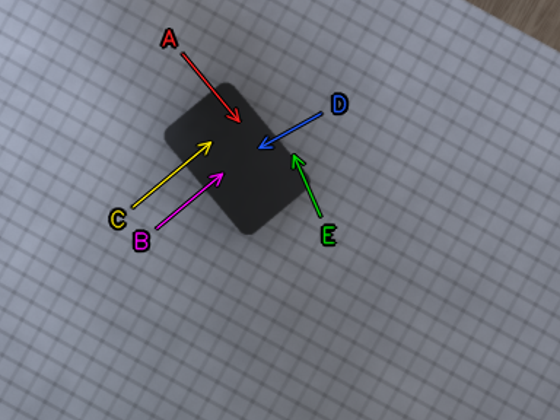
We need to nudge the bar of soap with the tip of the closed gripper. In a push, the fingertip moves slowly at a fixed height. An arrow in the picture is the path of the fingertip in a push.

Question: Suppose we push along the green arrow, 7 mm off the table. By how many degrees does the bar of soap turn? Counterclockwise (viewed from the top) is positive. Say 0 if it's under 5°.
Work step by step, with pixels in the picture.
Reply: The push goes from (320, 216) to (293, 155).
In the picture, it goes mostly up.
The center of mass is at (237, 159).
The push's line passes right of the center of mass.
Pushing up, right of the center of mass, turns it counterclockwise.
Answer: 25
